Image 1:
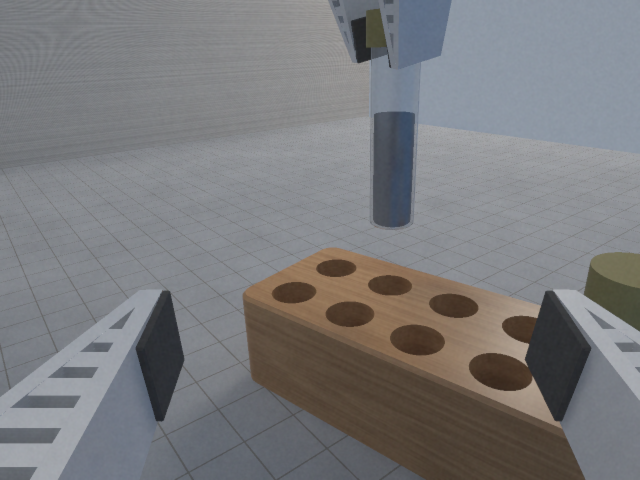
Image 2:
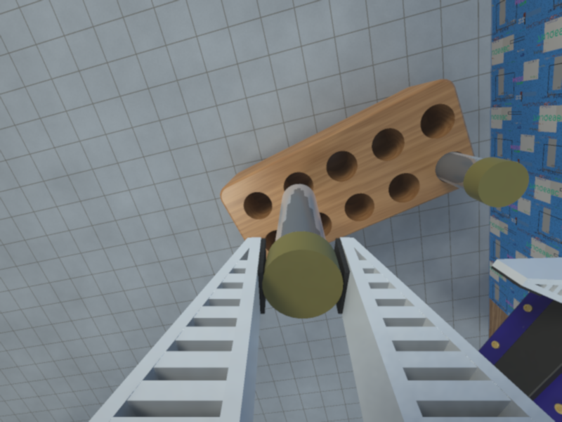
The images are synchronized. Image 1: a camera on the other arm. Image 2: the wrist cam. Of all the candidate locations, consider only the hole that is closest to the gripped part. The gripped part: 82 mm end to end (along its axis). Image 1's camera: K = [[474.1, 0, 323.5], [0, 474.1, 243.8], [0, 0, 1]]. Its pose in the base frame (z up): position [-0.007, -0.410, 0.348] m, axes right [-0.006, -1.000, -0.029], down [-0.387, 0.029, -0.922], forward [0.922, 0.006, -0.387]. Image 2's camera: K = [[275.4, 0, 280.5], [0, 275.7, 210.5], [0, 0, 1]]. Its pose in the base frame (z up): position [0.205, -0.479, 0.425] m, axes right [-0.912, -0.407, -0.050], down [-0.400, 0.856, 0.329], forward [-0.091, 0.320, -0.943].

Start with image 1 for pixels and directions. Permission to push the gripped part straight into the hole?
Yes. It's lined up and straight, so push it straight in.
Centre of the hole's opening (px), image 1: (389, 285)
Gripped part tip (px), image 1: (391, 223)
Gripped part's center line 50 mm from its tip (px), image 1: (394, 102)
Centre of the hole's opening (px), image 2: (298, 186)
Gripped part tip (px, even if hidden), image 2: (298, 200)
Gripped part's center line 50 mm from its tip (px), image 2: (300, 237)
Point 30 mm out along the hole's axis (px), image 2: (299, 200)
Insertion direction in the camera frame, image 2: [0.05, -0.33, 0.94]
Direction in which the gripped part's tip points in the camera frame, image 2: [0.05, -0.33, 0.94]
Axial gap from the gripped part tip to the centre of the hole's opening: 30 mm
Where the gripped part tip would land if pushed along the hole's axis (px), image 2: (298, 186)
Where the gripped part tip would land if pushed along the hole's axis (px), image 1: (389, 284)
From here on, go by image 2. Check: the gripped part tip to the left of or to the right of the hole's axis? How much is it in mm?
0 mm
